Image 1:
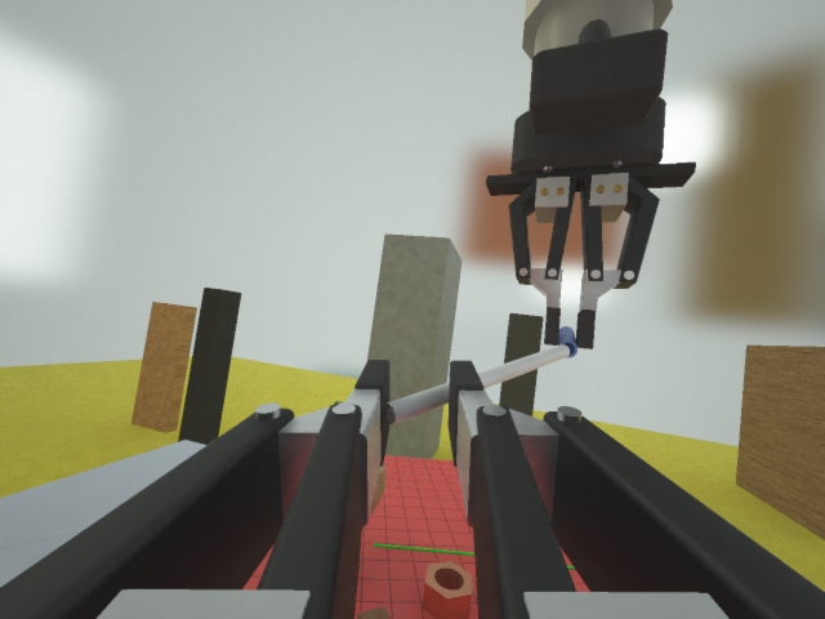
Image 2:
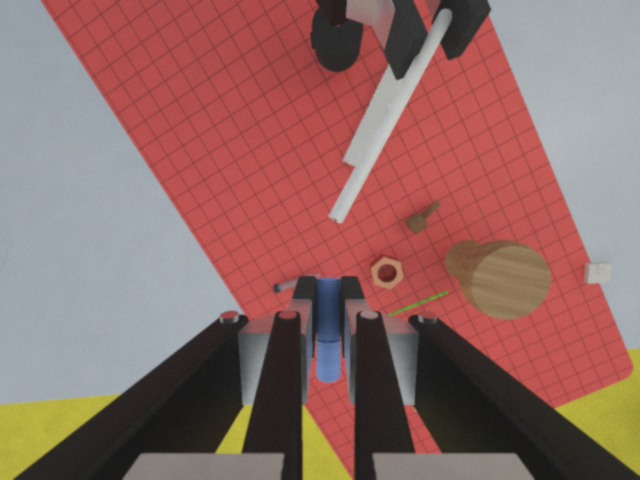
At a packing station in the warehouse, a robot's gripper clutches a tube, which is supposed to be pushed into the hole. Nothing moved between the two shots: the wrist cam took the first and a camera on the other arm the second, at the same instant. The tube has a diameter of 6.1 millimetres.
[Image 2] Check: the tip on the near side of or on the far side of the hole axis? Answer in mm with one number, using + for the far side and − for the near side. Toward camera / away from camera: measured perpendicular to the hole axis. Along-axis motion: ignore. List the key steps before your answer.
Image 2: tip at [335, 219], hole at [328, 278]
Image 1: tip at [563, 351], hole at [567, 349]
Let g be the gap along the axis, d the offset away from image 2's camera, and s the offset to the right in image 2
s ≈ 2.8 mm
In image 2 it looks 23.1 mm out along the axis: 1.0 g + 0.08 d = 23.1
In image 1 it looks 0.8 mm out along the axis: 0.26 g + 0.95 d - 0.18 s = 0.8
Solving: g = 23.5 mm, d = -5.1 mm
=> -5.1
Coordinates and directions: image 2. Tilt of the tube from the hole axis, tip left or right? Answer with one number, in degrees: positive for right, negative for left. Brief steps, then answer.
Tip at [335, 219]
50 mm back along its center line: [393, 112]
If it were straight, that would be at [335, 98]
The difference has a component of 58.3 px right
At about 2.45 px/mm, that's 58.3 / 2.45 = 23.8 mm
Its rear end leans asin(23.8 / 50) = 28° that way, so its tip points left
=> -28
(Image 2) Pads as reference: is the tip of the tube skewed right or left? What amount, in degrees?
Left, 50°
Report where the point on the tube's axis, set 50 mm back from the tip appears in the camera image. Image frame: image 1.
[496, 375]
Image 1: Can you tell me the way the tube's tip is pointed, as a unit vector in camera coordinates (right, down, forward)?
[0.76, -0.10, 0.64]
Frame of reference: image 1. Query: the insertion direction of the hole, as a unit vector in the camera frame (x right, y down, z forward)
[0.36, -0.15, 0.92]
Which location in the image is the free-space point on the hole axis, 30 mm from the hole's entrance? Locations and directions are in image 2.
[328, 205]
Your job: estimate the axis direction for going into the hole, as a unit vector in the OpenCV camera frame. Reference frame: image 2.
[0.00, 1.00, -0.07]
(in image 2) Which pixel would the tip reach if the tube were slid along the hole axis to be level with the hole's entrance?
[335, 279]
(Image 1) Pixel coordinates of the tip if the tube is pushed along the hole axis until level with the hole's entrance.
[562, 339]
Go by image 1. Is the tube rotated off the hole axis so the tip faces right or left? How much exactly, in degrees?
Right, 28°
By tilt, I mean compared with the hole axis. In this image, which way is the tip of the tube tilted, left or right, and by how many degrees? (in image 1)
Right, 28 degrees
